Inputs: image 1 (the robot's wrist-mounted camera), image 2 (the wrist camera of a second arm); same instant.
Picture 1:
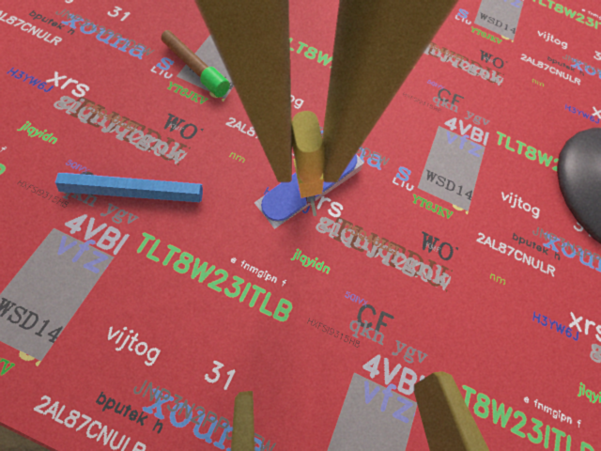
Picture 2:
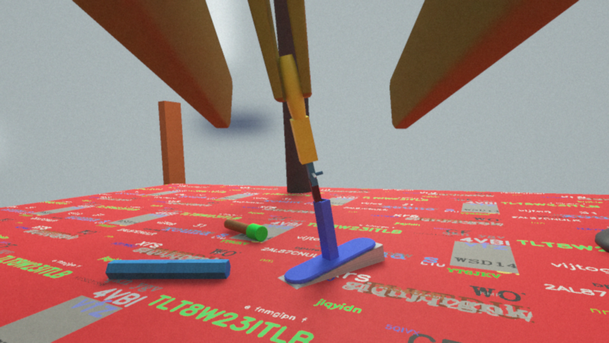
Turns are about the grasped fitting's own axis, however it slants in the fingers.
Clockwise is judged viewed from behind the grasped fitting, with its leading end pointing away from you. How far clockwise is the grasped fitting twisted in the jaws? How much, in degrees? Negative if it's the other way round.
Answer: -12
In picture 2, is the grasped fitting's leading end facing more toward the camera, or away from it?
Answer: Away
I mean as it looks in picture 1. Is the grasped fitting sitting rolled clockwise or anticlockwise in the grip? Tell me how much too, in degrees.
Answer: Anticlockwise, 12°
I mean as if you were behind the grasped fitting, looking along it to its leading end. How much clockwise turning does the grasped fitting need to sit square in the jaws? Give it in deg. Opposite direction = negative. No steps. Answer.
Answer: 12
